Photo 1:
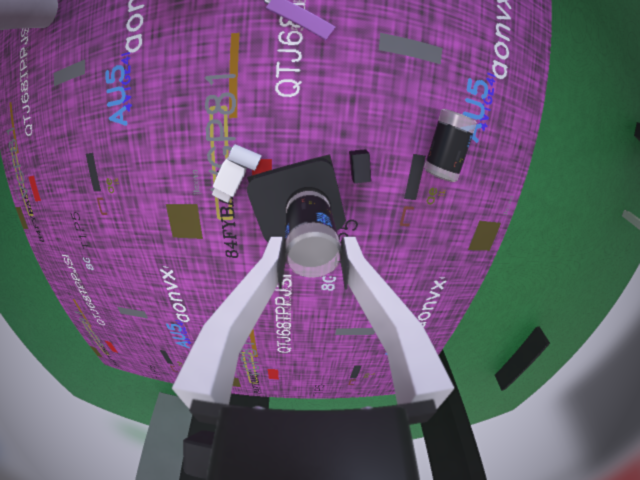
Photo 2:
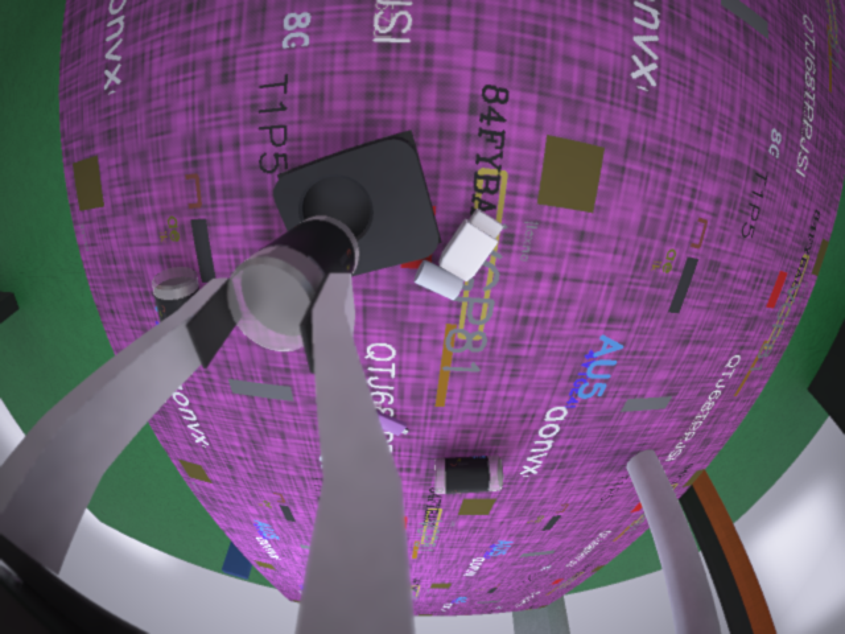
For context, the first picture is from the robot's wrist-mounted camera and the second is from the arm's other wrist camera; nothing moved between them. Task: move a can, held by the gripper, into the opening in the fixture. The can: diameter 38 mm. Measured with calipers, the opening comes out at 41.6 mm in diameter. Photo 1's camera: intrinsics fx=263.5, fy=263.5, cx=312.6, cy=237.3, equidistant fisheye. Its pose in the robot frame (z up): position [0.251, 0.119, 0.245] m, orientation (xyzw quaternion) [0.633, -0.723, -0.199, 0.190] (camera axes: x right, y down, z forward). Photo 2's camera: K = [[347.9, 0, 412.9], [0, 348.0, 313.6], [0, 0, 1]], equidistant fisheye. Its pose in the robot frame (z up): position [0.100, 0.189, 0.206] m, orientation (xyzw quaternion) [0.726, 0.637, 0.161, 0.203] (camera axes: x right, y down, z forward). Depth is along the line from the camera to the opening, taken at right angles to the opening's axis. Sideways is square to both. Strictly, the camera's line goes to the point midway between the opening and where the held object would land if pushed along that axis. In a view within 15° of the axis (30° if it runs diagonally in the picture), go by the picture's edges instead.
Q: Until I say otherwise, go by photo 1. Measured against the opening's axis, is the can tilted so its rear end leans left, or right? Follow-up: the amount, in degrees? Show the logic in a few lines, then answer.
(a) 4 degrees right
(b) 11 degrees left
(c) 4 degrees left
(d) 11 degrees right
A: Leading end at (308,210)
50 mm back along its center line: (312,243)
If it were straight, that would be at (307,236)
The difference has a component of 5.3 px right
At about 1.43 px/mm, that's 5.3 / 1.43 = 3.7 mm
Its rear end leans asin(3.7 / 50) = 4° that way, so its leading end points left
Answer: a

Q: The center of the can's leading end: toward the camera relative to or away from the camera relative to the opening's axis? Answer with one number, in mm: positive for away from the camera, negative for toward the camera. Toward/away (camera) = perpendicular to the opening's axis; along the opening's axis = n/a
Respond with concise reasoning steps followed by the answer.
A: Photo 1: leading end at (308,210), opening at (308,208)
Photo 2: leading end at (324,250), opening at (335,211)
Let g be the gap along the axis, d the offset away from photo 1's camera, and s the offset to the right in photo 1
s ≈ -0.2 mm
In photo 1 it looks 1.1 mm out along the axis: 0.36 g + 0.93 d = 1.1
In photo 2 it looks 19.9 mm out along the axis: 0.37 g - 0.76 d + 0.54 s = 19.9
Solving: g = 31.5 mm, d = -11.0 mm
Answer: -11.0

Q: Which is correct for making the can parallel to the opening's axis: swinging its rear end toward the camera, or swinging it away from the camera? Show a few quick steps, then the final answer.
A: Leading end at (308,210)
50 mm back along its center line: (312,243)
If it were straight, that would be at (307,236)
The difference has a component of 7.0 px away from the camera
At about 1.26 px/mm, that's 7.0 / 1.26 = 5.6 mm
Its rear end leans asin(5.6 / 50) = 6° that way, so its leading end points toward the camera
Answer: Toward
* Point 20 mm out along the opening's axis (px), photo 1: (308,216)
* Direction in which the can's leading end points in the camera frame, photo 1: [-0.07, -0.56, 0.83]
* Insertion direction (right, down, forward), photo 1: [0.00, -0.46, 0.89]
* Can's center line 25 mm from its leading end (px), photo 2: (307,267)
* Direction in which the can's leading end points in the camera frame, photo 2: [0.07, -0.47, 0.88]
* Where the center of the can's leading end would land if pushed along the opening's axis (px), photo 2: (336,229)
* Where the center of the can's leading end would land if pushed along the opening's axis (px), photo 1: (308,198)

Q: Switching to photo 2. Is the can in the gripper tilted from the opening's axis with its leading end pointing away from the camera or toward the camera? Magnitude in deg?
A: 3 degrees away

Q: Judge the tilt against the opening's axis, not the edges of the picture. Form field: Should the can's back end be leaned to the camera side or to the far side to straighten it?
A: The back end should be leaned 3° to the far side.

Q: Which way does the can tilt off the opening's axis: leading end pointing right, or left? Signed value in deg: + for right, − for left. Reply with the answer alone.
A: 7

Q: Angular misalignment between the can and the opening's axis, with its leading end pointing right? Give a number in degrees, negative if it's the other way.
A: 7
